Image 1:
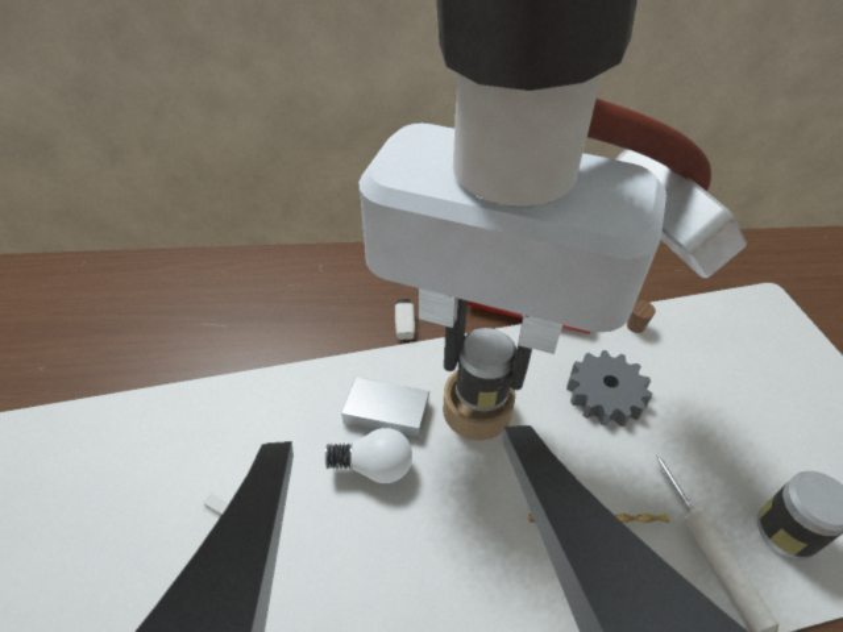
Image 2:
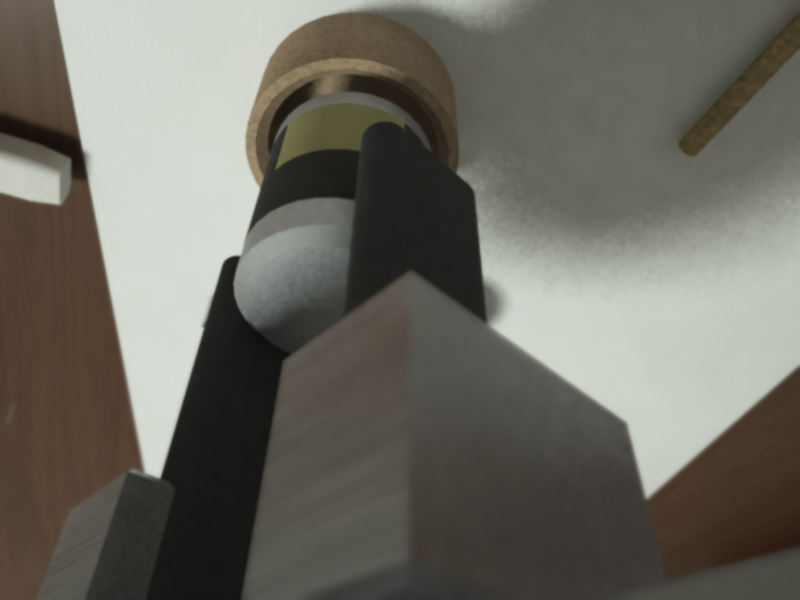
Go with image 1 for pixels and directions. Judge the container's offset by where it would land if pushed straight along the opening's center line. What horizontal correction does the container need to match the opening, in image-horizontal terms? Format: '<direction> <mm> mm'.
left 1 mm
